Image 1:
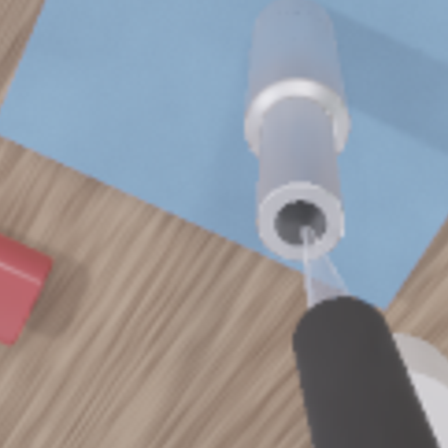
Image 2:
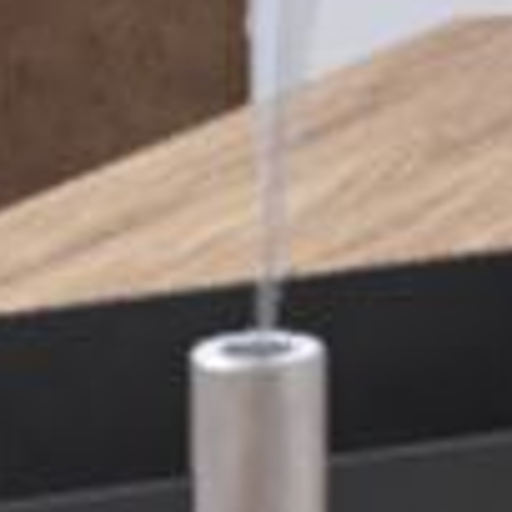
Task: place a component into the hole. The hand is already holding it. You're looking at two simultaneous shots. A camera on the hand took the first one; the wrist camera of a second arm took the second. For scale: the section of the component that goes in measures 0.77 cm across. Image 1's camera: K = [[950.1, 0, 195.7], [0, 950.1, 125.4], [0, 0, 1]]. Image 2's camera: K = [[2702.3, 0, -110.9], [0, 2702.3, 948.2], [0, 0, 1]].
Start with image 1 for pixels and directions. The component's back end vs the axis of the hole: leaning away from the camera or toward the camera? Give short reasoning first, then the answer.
Tip at (306, 229)
50 mm back along its center line: (355, 388)
If it were straight, that would be at (317, 437)
The difference has a component of 45.4 px toward the camera
At about 6.98 px/mm, that's 45.4 / 6.98 = 6.5 mm
Its back end leans asin(6.5 / 50) = 7° that way, so its tip points away from the camera
So: Toward
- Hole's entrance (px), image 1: (300, 223)
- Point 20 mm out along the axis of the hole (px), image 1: (303, 289)
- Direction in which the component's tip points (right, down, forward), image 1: [0.00, -0.26, 0.97]
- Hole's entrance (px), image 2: (257, 349)
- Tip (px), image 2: (266, 332)
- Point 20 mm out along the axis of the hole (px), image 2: (255, 168)
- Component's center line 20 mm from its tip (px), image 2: (275, 147)
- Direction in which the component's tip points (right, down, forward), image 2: [-0.01, 0.95, 0.31]
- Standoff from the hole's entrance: 1.8 mm
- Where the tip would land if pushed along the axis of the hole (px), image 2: (266, 348)
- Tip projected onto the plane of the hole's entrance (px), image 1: (306, 224)

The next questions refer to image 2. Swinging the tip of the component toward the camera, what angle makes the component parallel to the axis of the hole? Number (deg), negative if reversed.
-8

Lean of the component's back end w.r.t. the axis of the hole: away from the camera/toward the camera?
Away
